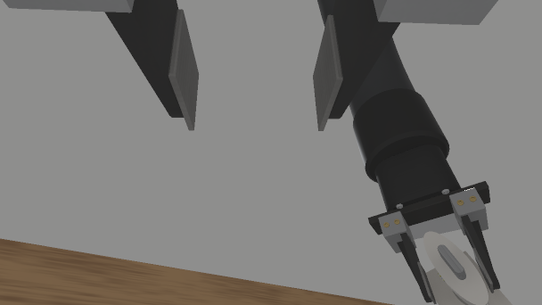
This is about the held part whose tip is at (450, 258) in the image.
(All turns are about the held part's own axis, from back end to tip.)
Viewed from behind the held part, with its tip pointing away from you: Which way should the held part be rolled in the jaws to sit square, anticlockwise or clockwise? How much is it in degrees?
anticlockwise, 16.2°

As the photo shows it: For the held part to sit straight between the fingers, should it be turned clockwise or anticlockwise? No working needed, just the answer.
clockwise
